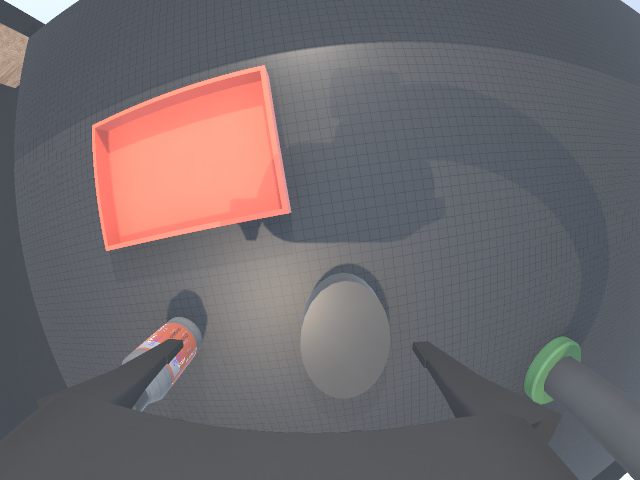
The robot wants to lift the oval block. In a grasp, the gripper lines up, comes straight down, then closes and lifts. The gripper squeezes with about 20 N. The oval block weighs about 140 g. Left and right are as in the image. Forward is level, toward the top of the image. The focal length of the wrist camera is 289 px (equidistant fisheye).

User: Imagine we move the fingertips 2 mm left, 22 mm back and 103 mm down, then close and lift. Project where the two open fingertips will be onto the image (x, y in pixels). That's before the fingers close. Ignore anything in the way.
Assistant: [236, 310] and [368, 310]

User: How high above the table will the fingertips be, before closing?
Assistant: 12 mm

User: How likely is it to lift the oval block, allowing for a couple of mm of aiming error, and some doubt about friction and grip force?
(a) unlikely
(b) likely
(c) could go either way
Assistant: a
